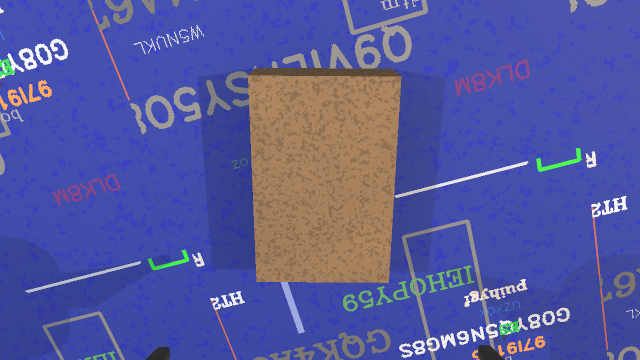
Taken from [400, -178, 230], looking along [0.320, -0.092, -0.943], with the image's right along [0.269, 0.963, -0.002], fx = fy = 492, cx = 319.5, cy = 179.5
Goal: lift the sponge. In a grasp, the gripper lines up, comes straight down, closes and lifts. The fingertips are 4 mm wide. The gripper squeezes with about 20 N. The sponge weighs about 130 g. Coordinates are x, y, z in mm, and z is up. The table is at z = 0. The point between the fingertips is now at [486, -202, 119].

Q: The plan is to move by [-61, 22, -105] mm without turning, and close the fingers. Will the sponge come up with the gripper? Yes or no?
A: No

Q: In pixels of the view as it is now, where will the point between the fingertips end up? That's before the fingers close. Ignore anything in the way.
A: [333, 65]
